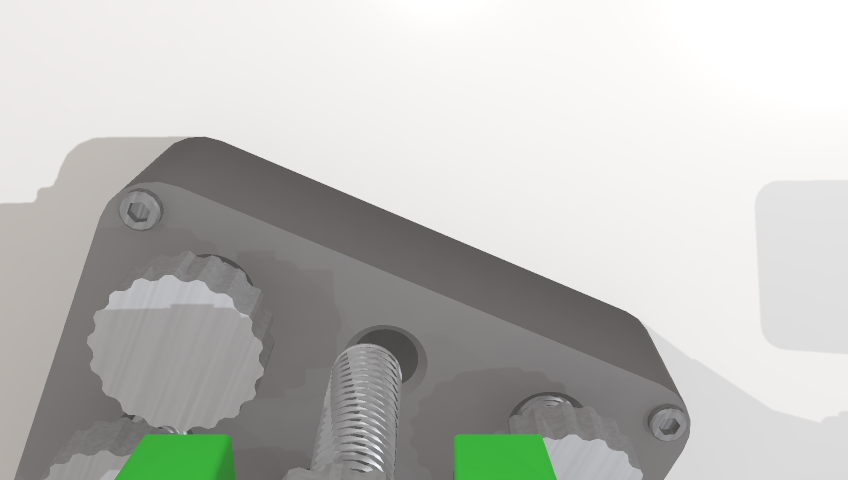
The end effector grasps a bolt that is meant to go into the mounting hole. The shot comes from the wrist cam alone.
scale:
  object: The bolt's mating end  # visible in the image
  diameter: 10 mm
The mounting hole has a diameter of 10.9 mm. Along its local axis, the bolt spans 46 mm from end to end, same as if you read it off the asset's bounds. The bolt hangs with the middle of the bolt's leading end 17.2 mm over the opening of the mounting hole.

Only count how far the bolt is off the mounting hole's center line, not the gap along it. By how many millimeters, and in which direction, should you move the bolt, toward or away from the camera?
8 mm away from the camera

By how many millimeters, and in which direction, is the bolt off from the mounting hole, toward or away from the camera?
8 mm toward the camera

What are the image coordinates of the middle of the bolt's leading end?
(367, 372)

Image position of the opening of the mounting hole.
(384, 363)

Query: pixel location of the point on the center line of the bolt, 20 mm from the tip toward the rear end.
(354, 457)

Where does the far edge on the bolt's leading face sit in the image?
(363, 402)

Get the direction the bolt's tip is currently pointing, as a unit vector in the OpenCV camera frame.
[0.01, -0.36, 0.93]

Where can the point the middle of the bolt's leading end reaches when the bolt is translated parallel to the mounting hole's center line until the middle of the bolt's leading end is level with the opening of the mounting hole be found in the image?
(374, 318)
